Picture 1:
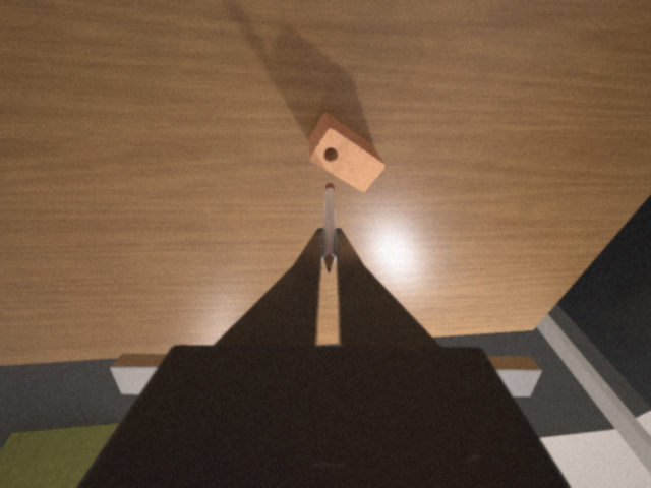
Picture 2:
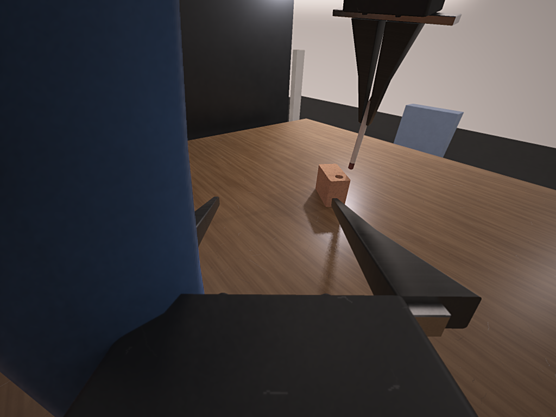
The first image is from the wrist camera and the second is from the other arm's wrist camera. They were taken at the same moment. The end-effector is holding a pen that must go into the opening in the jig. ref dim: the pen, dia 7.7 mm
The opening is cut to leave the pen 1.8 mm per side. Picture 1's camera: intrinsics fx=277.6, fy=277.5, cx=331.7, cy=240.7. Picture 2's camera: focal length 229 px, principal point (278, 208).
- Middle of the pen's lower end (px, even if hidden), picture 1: (329, 186)
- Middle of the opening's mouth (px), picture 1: (330, 154)
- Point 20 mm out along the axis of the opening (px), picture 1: (333, 164)
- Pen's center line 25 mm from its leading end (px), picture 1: (329, 200)
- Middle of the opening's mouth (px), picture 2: (339, 176)
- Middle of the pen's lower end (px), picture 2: (350, 168)
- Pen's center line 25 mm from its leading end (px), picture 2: (355, 153)
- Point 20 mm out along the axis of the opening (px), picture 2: (341, 163)
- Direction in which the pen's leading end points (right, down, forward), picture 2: [-0.07, 0.76, 0.64]
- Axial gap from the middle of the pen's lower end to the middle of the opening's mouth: 6 mm
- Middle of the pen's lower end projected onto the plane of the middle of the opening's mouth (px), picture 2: (349, 172)
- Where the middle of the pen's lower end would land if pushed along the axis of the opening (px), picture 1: (329, 183)

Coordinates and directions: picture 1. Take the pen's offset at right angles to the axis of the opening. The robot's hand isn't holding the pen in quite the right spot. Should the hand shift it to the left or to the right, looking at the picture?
It should shift it to the right.

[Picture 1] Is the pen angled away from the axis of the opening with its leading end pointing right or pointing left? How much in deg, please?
Right, 5°

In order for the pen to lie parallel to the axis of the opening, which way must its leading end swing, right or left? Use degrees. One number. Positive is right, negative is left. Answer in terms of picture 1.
-5

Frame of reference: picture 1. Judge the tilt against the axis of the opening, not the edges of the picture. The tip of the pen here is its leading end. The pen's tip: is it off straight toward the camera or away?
Away, by 3°.

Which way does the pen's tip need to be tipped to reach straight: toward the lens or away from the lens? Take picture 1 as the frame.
Toward the lens, by 3°.

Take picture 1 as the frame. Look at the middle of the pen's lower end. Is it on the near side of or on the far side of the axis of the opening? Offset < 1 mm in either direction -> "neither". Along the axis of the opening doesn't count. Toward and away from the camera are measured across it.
Far side

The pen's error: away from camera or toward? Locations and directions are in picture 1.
Away from the camera.

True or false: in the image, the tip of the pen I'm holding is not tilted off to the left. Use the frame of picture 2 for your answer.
False

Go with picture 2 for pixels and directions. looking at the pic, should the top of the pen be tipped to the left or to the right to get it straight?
left
